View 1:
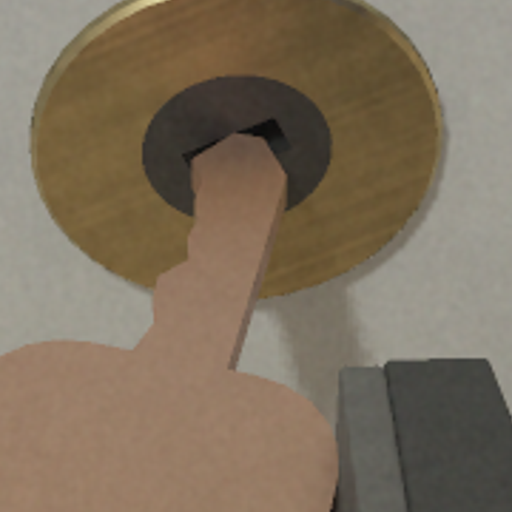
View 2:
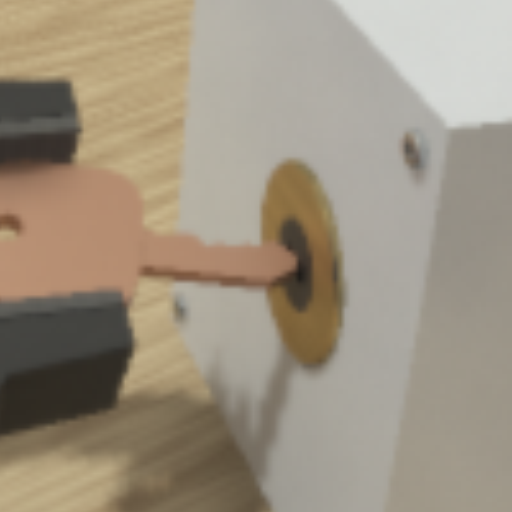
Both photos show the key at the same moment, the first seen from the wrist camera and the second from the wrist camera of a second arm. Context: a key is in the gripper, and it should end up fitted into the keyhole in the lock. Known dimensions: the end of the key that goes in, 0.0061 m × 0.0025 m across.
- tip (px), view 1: [248, 149]
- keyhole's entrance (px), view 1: [236, 151]
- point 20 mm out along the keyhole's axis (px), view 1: [263, 381]
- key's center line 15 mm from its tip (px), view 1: [191, 322]
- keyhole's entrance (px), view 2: [295, 264]
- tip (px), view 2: [294, 267]
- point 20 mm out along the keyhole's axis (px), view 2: [143, 282]
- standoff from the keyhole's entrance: 0.5 mm
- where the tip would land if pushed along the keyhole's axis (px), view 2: [297, 266]
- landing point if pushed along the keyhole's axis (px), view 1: [247, 144]

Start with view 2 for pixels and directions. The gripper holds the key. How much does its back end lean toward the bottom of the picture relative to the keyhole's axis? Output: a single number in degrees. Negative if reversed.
-13

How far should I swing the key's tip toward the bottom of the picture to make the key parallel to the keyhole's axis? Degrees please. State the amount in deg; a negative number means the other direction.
-13

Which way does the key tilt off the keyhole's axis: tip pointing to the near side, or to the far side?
near side

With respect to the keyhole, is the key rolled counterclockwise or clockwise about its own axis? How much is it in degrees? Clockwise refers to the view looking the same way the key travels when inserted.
26 degrees clockwise

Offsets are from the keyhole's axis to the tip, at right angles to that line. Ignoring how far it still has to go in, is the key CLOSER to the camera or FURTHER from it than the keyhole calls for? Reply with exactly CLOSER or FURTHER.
CLOSER

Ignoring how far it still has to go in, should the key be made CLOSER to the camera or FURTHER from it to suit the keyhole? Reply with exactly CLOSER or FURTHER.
FURTHER
